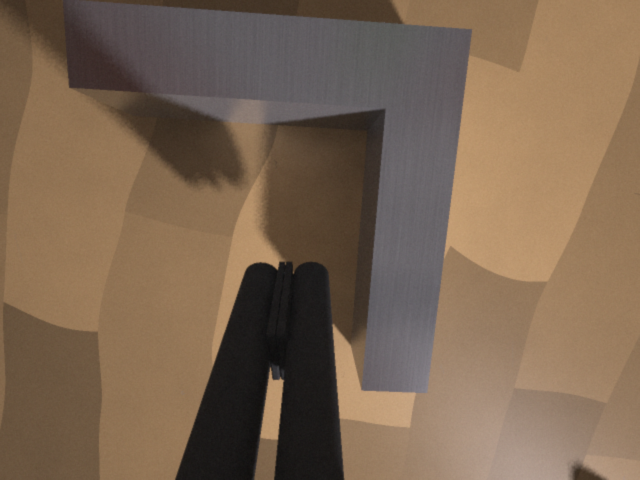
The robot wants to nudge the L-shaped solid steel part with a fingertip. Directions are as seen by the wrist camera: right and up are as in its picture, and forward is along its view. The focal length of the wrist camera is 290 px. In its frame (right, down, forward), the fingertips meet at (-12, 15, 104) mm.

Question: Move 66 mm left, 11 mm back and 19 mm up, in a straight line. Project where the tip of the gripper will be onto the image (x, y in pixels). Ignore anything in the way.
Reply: (78, 227)

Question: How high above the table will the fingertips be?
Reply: 35 mm

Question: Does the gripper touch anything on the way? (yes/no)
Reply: no

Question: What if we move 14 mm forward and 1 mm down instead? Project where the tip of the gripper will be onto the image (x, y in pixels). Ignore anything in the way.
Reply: (291, 279)
